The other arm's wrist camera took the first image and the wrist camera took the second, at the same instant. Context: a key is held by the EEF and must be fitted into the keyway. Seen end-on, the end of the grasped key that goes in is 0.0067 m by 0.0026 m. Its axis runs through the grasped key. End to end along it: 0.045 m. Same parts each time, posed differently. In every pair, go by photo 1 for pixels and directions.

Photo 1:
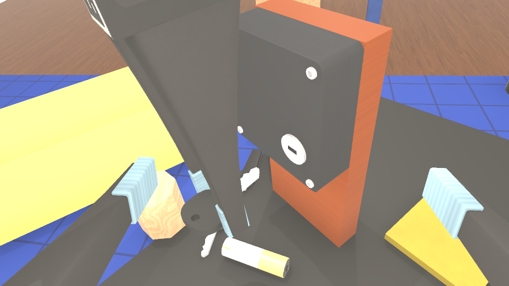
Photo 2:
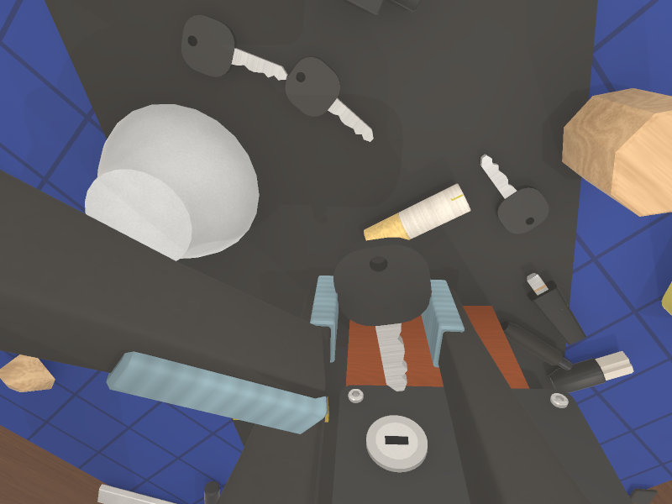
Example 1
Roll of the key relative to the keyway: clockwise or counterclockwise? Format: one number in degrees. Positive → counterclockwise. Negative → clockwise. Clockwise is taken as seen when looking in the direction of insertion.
1
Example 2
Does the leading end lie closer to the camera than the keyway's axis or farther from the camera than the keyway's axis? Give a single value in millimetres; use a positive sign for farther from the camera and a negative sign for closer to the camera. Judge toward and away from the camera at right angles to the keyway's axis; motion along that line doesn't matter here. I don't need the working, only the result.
-1.1
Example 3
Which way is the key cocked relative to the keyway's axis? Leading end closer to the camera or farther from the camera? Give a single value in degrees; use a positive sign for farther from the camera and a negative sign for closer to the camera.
7
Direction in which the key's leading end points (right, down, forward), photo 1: [0.69, -0.51, 0.51]

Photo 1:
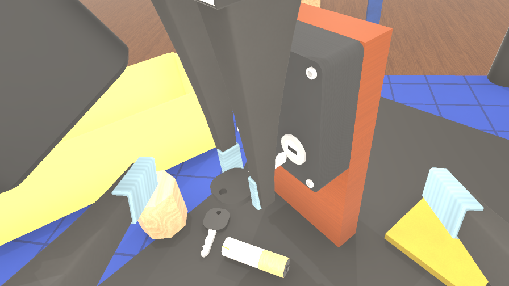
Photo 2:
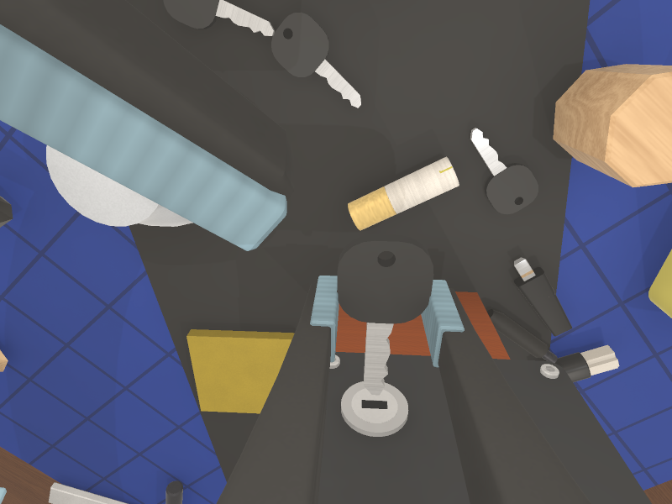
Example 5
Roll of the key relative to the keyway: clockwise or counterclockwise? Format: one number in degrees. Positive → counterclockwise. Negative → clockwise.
0
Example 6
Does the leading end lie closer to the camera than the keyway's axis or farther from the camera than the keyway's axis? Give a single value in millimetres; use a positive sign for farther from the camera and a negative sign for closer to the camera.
0.0
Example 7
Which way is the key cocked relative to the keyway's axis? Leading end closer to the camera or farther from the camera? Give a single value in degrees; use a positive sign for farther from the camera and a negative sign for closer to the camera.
0
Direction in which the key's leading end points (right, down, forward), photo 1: [0.79, -0.46, 0.40]

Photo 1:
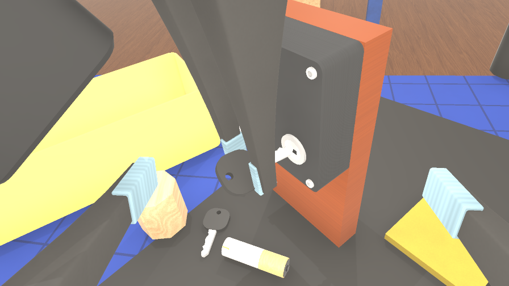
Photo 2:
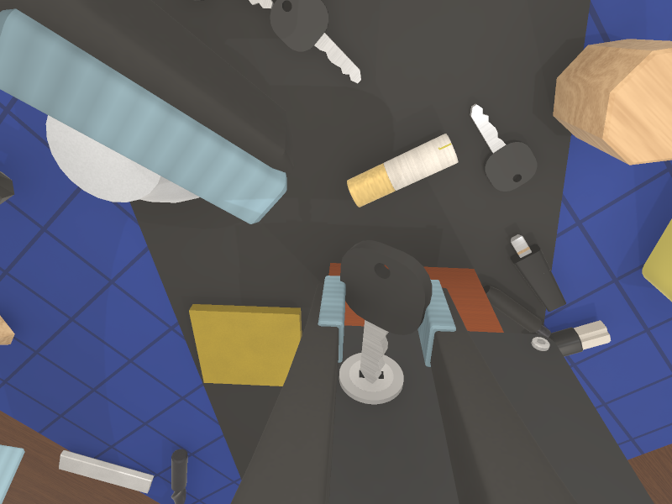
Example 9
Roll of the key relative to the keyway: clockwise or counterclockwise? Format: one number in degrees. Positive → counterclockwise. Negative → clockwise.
-32
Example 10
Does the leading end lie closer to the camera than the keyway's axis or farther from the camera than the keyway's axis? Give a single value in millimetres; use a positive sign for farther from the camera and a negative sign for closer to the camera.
-1.5
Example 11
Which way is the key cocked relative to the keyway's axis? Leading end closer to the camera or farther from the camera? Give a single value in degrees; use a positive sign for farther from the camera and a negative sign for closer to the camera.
6
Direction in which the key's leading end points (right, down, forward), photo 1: [0.80, -0.35, 0.48]

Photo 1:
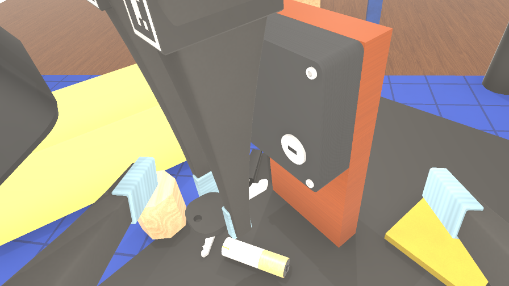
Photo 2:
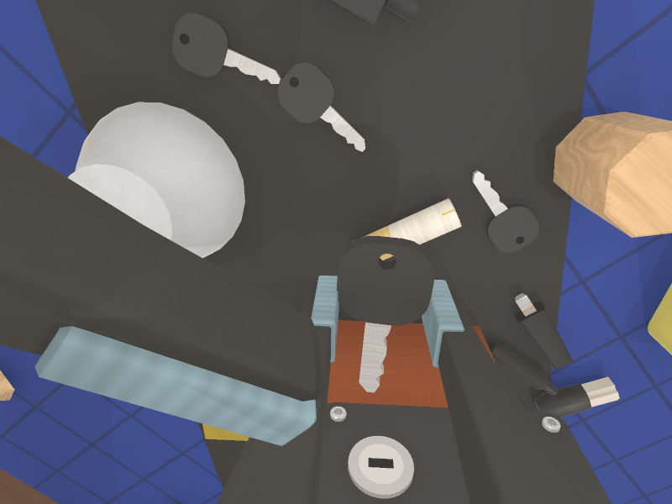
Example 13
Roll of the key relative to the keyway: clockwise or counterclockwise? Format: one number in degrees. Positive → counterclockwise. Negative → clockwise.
-4
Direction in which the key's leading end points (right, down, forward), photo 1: [0.81, -0.41, 0.41]
